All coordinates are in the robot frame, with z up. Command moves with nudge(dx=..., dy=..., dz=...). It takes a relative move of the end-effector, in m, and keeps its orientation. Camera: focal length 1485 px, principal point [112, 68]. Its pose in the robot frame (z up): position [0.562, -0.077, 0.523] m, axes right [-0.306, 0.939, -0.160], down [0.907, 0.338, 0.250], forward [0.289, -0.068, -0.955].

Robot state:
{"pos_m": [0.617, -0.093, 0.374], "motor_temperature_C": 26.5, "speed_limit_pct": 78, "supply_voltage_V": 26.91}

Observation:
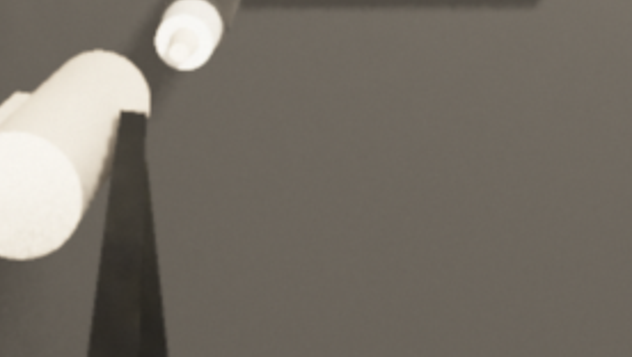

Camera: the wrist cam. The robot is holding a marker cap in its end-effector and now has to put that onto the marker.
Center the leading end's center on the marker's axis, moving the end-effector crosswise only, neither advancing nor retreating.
nudge(dx=-0.003, dy=0.006, dz=0.000)
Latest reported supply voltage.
26.91 V
